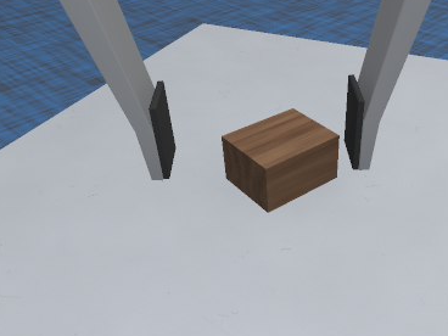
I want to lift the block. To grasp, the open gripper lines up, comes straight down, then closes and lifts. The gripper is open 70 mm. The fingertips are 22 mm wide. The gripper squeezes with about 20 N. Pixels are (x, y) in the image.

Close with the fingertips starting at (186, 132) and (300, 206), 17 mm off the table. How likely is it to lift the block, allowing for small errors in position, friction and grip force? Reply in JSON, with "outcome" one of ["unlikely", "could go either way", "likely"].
{"outcome": "likely"}
